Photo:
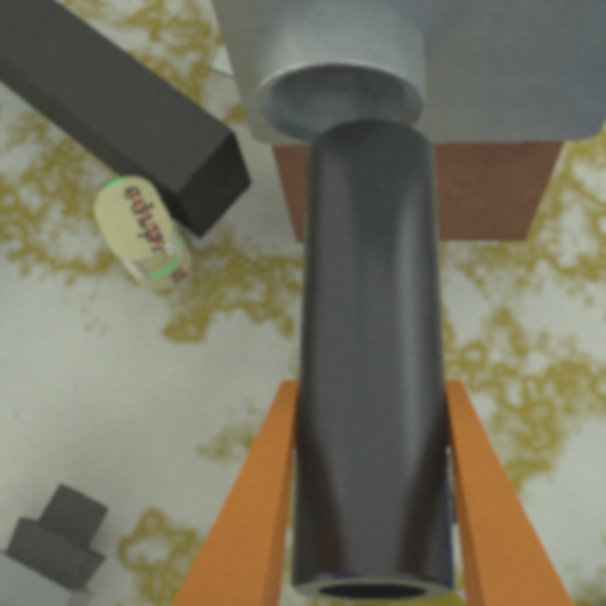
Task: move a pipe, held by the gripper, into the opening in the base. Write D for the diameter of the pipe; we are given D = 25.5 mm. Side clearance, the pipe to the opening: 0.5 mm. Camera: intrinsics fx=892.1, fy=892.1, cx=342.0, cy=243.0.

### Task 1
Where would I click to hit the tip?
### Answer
[370, 158]
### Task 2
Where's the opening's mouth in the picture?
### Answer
[338, 109]
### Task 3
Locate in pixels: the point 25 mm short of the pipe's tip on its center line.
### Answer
[371, 270]
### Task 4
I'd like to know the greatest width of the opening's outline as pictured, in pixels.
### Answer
137
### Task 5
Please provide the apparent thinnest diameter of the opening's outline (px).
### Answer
68
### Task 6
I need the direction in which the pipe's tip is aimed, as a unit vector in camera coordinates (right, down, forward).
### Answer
[0.01, -0.87, 0.49]
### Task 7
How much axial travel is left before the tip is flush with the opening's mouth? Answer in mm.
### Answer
6 mm
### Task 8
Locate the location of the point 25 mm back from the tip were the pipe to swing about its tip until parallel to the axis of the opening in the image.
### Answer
[371, 278]
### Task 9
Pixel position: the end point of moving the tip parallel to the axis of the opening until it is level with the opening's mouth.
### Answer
[370, 131]
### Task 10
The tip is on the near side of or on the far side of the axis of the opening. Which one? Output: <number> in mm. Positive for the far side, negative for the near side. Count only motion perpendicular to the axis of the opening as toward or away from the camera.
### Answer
9
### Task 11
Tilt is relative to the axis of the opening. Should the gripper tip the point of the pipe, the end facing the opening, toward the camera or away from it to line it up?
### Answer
Toward the camera
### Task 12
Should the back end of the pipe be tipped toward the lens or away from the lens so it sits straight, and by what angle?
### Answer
Away from the lens, 9°
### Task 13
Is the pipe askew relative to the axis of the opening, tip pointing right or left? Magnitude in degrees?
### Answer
0 degrees
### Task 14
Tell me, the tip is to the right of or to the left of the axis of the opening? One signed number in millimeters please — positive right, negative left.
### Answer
6
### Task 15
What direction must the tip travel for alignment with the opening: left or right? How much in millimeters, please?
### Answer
6 mm left
